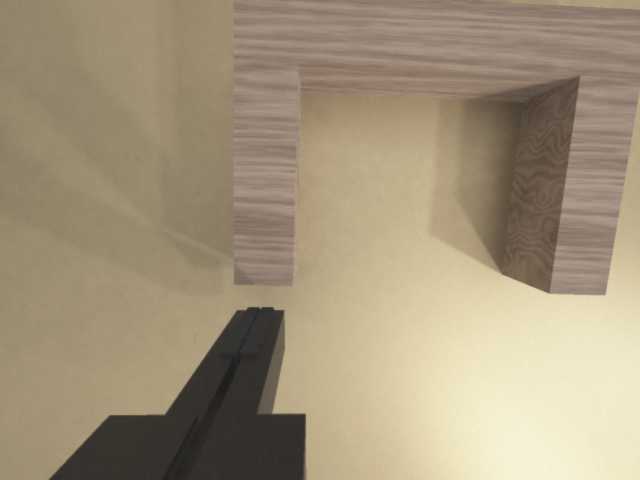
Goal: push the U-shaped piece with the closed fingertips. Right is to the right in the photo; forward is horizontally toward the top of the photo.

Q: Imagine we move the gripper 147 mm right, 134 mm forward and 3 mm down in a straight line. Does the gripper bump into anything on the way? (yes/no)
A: yes
